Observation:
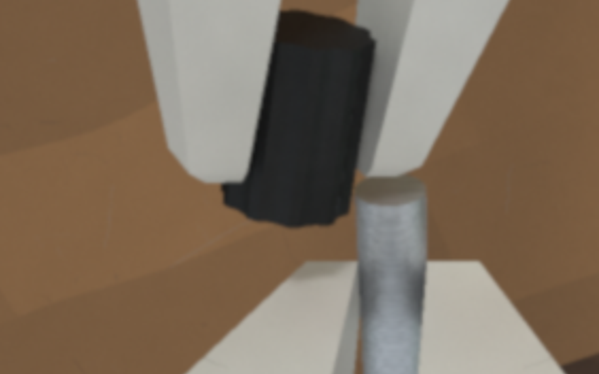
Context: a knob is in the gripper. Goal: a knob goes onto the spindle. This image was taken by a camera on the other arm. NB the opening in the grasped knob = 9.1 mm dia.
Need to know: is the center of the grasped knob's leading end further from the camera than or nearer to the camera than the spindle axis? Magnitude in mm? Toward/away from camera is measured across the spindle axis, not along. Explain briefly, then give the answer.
Leading end at (285, 200), spindle at (390, 189)
Gap along the axis ≈ 1.7 mm
Pushed straight on, it lands at (286, 213)
Its miss has a component of 18.5 px nearer to the camera
Scale that way ≈ 3.88 px/mm
Offset = 18.5 / 3.88 = 4.8 mm
Answer: 4.8 mm nearer
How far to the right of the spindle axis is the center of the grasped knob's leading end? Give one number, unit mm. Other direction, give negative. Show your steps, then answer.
Leading end at (285, 200), spindle at (390, 189)
Gap along the axis ≈ 1.7 mm
Pushed straight on, it lands at (286, 213)
Its miss has a component of 105.3 px to the left
Scale that way ≈ 8.34 px/mm
Offset = 105.3 / 8.34 = 12.6 mm
Answer: -12.6
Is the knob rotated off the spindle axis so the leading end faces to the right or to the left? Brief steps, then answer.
Leading end at (285, 200)
20 mm back along its center line: (307, 37)
If it were straight, that would be at (272, 39)
The difference has a component of 34.5 px to the right
At about 9.11 px/mm, that's 34.5 / 9.11 = 3.8 mm
Its back end leans asin(3.8 / 20) = 11° that way, so its leading end points to the left
Answer: Left
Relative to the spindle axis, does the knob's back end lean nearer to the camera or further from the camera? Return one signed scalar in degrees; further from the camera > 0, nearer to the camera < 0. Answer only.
4
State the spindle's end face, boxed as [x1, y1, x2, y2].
[354, 173, 425, 206]
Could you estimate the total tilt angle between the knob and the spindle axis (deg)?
12
